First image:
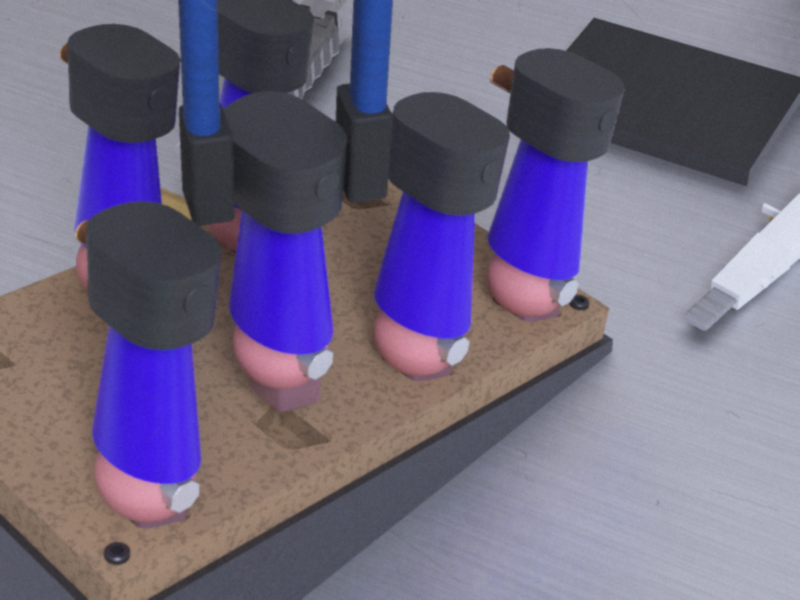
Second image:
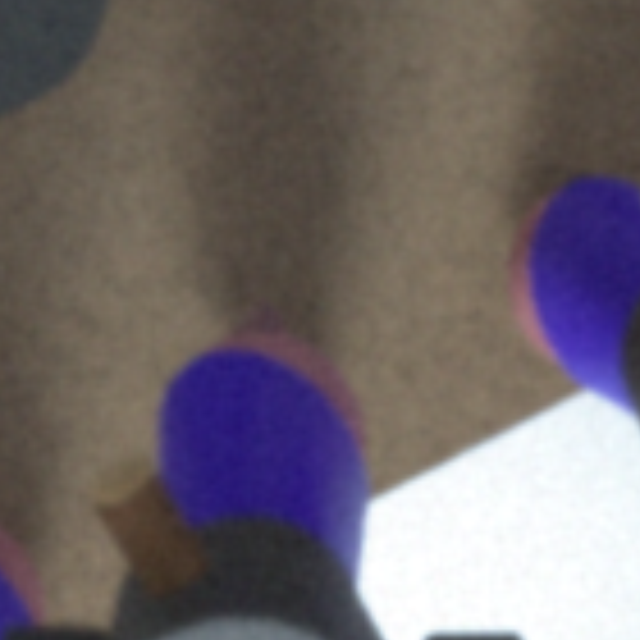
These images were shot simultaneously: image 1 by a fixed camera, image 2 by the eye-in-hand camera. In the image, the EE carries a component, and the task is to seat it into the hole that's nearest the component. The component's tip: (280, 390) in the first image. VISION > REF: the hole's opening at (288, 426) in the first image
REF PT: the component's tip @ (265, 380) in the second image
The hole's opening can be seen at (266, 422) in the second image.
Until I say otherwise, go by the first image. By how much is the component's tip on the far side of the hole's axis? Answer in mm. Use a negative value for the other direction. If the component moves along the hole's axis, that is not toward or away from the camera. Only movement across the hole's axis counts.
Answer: 5.8
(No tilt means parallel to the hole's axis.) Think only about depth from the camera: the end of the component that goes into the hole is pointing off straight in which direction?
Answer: Away from the camera
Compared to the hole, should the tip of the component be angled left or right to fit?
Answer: Left.
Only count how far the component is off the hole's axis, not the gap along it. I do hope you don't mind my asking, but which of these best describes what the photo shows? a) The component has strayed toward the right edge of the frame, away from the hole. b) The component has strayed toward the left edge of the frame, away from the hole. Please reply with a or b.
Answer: b
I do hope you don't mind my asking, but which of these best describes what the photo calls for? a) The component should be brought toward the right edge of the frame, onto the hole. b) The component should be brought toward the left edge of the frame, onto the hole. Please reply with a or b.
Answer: a
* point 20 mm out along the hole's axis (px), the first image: (296, 352)
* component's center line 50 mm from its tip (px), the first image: (281, 211)
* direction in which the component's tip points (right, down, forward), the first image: [-0.06, 0.74, 0.67]
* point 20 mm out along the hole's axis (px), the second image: (285, 487)
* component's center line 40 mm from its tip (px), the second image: (263, 565)
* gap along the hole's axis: 4.9 mm
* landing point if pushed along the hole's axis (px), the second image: (261, 367)
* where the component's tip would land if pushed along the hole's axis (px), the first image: (278, 407)
